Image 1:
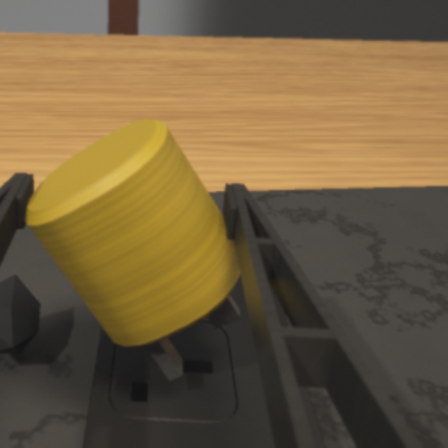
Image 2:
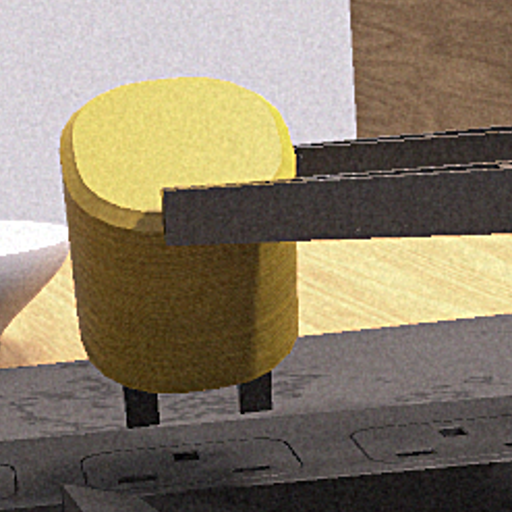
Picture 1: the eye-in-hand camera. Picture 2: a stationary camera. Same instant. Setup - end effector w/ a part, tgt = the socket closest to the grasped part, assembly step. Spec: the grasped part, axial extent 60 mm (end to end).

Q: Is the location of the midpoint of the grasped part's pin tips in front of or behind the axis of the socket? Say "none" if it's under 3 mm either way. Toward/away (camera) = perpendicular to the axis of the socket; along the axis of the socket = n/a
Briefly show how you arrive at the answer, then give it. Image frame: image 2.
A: Image 2: bottom at (192, 380), socket at (190, 463)
Image 1: bottom at (205, 331), socket at (172, 364)
Let g be the gap along the axis, d the offset away from image 2's camera, and s the offset to the right in image 2
s ≈ 1.5 mm
In image 2 it looks 16.3 mm out along the axis: 0.98 g + 0.21 d = 16.3
In image 1 it looks 8.7 mm across the axis (right is positive): 1.0 d - 0.03 s = 8.7
Solving: g = 14.8 mm, d = 8.7 mm
=> Behind
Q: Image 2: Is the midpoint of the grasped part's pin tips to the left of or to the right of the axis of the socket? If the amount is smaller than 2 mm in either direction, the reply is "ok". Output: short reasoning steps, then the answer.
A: Bottom at (192, 380), socket at (190, 463)
Gap along the axis ≈ 14.8 mm
Pushed straight in, it lands at (197, 453)
Its miss has a component of 7.6 px to the right
Scale that way ≈ 5.11 px/mm
Offset = 7.6 / 5.11 = 1.5 mm
=> ok
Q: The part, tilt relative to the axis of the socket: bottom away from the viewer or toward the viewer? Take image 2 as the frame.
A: Away
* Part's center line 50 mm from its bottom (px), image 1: (112, 193)
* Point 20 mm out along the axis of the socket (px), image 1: (176, 309)
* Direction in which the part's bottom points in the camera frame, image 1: [0.52, 0.82, 0.25]
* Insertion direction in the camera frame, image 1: [-0.04, 0.93, 0.36]
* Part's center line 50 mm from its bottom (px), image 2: (179, 186)
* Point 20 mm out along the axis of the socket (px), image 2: (183, 362)
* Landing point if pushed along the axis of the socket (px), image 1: (201, 371)
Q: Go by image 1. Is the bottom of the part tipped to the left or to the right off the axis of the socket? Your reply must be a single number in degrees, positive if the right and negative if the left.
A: 34
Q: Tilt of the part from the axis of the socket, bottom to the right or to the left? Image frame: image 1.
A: Right
